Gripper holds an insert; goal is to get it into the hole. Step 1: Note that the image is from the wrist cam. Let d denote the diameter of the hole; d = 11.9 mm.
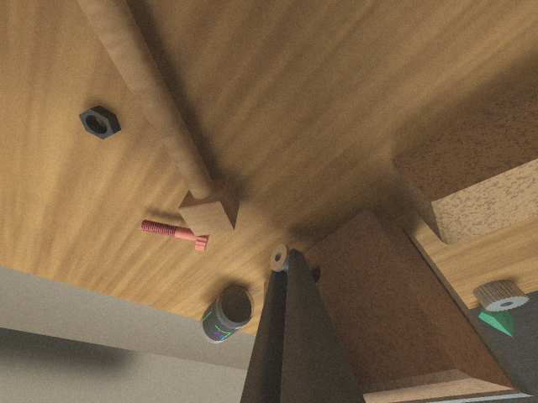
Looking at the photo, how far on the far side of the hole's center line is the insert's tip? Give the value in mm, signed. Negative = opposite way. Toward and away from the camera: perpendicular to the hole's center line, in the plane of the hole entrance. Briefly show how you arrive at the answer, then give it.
Tip at (304, 268), hole at (312, 273)
Gap along the axis ≈ 6.9 mm
Pushed straight in, it lands at (313, 272)
Its miss has a component of 0.7 px closer to the camera
Scale that way ≈ 1.24 px/mm
Offset = 0.7 / 1.24 = 0.6 mm
Answer: -0.6
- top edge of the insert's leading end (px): (308, 259)
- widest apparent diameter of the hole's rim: 22 px
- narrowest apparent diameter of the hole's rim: 14 px
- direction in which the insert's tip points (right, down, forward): [0.79, 0.47, 0.39]
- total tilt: 1°
